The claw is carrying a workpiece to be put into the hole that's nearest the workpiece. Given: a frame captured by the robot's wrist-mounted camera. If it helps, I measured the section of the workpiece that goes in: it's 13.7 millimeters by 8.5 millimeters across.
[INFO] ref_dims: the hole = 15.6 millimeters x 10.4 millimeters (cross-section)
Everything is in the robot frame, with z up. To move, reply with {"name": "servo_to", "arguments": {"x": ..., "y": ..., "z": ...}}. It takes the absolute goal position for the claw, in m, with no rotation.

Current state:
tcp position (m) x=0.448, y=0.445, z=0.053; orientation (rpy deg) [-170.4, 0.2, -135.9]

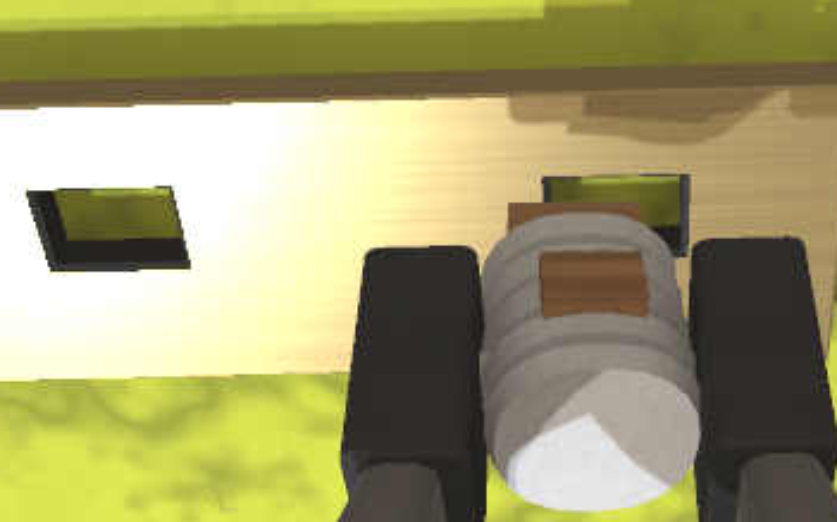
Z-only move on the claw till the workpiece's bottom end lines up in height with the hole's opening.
{"name": "servo_to", "arguments": {"x": 0.448, "y": 0.445, "z": 0.038}}

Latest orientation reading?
[-170.4, 0.2, -135.9]

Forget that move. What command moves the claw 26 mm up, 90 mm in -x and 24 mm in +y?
{"name": "servo_to", "arguments": {"x": 0.358, "y": 0.469, "z": 0.079}}
